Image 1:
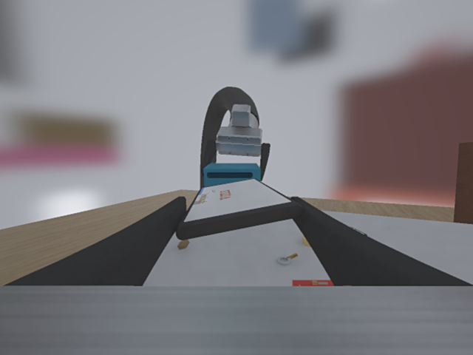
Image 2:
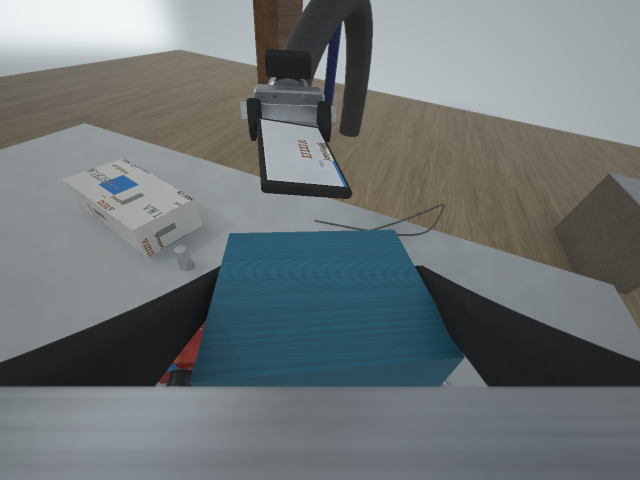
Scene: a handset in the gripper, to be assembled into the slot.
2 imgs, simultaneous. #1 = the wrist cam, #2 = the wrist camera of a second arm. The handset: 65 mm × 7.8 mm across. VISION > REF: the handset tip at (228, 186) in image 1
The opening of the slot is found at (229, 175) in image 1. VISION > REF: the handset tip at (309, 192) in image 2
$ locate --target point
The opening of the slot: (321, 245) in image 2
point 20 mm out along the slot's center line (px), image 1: (228, 178)
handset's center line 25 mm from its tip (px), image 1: (230, 190)
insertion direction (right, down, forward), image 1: [0.00, -0.18, 0.98]
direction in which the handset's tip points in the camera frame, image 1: [-0.10, -0.09, 0.99]
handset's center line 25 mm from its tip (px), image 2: (303, 173)
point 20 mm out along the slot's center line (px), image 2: (317, 222)
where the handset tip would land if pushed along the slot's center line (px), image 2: (317, 247)
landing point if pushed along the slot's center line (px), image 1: (230, 176)
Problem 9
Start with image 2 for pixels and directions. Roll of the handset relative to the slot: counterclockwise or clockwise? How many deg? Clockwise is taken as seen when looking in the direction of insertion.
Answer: 9 degrees counterclockwise
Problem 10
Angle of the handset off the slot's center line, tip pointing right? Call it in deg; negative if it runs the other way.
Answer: +5
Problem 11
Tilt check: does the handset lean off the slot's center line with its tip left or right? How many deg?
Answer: 5 degrees right
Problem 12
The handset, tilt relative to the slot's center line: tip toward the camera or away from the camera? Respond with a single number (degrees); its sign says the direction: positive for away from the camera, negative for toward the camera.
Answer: +6
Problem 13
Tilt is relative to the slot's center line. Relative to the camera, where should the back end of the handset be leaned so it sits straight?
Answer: Away from the camera
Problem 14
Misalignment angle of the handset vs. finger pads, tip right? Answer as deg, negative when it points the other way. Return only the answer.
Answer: +6
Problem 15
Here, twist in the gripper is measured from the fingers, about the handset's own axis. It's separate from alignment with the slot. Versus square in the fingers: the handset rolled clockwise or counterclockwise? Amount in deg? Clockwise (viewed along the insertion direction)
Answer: 9 degrees counterclockwise
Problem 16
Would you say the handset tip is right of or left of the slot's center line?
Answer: left
